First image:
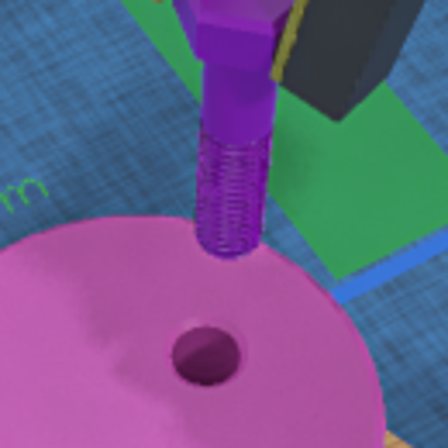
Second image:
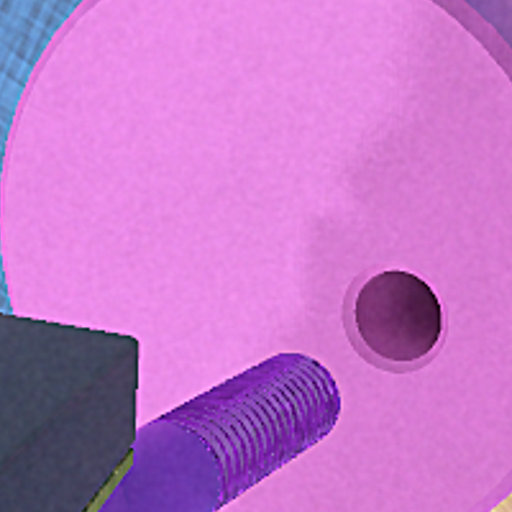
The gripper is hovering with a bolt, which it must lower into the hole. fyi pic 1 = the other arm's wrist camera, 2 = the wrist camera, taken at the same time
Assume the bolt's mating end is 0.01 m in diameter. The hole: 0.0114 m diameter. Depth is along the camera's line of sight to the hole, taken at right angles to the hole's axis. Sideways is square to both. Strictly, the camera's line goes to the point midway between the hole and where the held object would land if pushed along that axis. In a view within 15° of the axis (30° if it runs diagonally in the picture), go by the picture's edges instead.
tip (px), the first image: [228, 233]
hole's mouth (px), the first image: [206, 351]
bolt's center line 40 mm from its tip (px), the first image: [242, 48]
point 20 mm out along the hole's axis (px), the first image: [207, 282]
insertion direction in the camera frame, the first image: [-0.04, 0.46, 0.89]
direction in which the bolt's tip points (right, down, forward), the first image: [-0.07, 0.44, 0.90]
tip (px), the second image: [298, 397]
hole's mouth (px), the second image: [394, 318]
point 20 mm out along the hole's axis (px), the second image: [333, 349]
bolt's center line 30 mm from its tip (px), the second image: [152, 485]
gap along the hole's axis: 32.7 mm
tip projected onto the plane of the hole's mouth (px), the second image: [404, 339]
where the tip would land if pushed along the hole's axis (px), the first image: [223, 351]

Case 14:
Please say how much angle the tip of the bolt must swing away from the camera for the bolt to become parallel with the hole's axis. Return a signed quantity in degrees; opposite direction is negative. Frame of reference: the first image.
-1.4

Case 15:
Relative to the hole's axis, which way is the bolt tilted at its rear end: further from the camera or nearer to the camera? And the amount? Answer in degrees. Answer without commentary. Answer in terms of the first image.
nearer, 1.4°

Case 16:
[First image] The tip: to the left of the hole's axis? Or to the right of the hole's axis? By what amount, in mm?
right, 2.8 mm

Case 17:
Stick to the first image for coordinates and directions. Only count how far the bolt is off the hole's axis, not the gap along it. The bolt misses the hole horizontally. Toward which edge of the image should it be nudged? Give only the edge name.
left

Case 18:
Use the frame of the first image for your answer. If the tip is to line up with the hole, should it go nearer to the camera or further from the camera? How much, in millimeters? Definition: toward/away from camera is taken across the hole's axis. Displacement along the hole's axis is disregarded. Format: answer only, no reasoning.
nearer, 0.1 mm

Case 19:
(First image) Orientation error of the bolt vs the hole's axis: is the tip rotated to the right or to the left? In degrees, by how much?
left, 1.3°

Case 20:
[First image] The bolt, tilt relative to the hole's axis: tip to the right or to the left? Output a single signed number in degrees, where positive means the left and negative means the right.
1.3
